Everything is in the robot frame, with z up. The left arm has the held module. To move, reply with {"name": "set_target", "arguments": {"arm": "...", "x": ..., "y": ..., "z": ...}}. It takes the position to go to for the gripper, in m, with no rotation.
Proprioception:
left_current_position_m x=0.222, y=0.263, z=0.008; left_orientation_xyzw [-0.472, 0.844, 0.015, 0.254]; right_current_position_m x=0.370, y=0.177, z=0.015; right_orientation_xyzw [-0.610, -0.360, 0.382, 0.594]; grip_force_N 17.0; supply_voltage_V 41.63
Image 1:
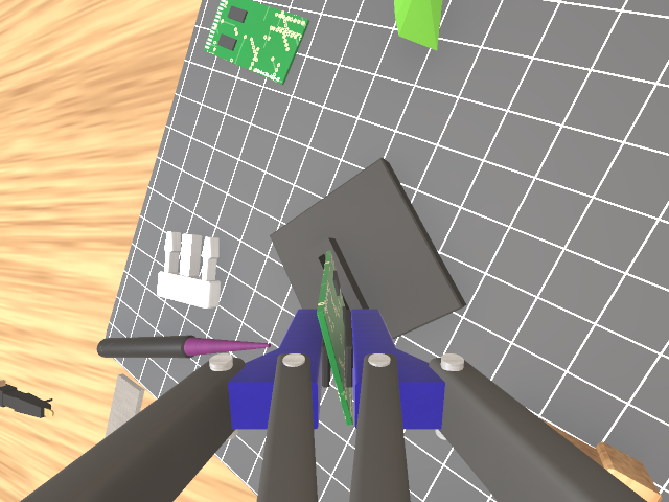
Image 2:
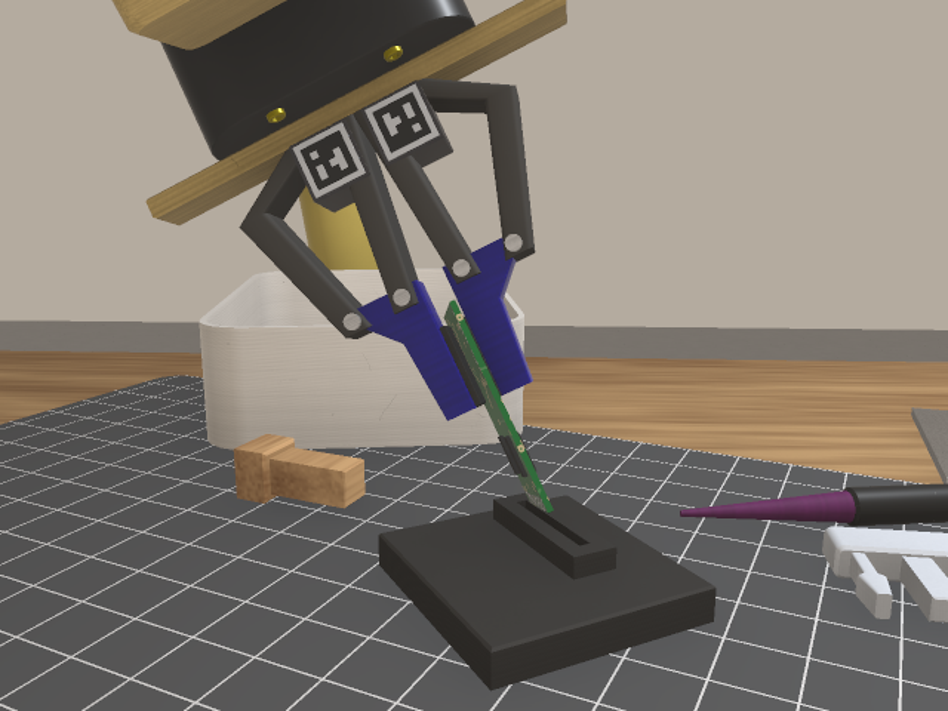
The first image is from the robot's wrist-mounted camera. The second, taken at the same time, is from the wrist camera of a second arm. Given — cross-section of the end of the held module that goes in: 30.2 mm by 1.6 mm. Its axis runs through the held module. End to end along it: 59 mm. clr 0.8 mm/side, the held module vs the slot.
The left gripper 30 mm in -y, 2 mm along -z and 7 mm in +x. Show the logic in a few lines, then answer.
Now at x=0.222, y=0.263, z=0.008
Move by x=0.007, y=-0.030, z=-0.002
x: 0.222 + 0.007 = 0.229
y: 0.263 - 0.030 = 0.233
z: 0.008 - 0.002 = 0.006
So: {"name": "set_target", "arguments": {"arm": "left", "x": 0.229, "y": 0.233, "z": 0.006}}
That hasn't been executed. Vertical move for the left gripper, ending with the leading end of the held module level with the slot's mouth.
{"name": "set_target", "arguments": {"arm": "left", "x": 0.222, "y": 0.263, "z": 0.003}}
